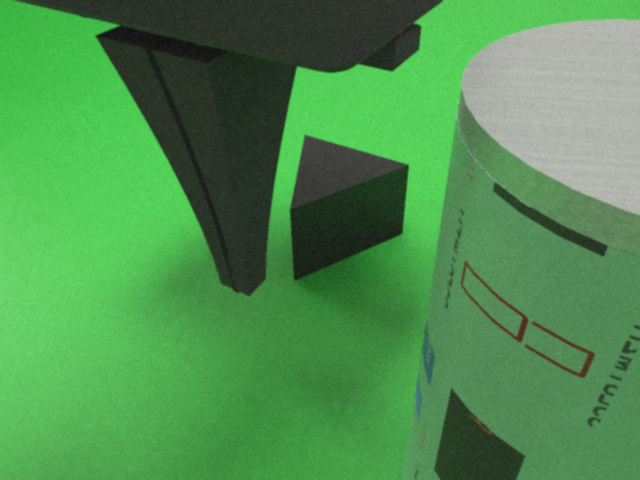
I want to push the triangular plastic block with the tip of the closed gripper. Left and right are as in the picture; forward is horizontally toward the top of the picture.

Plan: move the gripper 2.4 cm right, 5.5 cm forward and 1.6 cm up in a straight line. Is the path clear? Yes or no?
No
